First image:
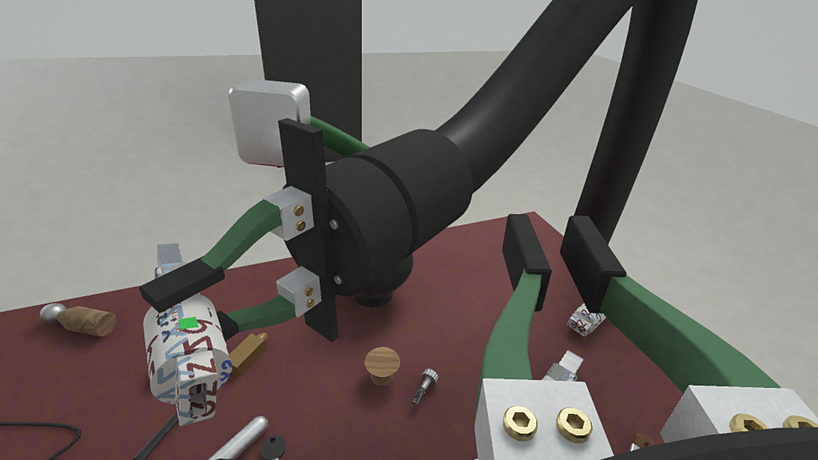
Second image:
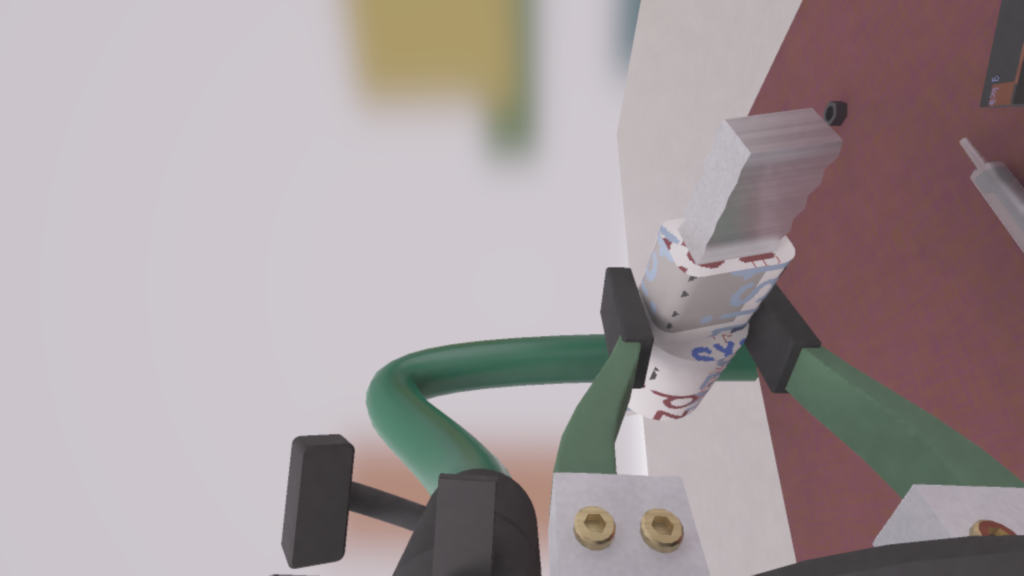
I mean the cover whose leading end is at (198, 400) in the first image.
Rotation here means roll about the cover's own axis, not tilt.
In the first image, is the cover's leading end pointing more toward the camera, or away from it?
toward
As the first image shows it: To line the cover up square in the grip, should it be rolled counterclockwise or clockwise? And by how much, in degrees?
14.0 degrees counterclockwise
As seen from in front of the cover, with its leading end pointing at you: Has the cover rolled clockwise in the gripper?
yes
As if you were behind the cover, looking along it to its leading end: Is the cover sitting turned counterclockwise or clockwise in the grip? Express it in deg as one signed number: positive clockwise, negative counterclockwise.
-14.0
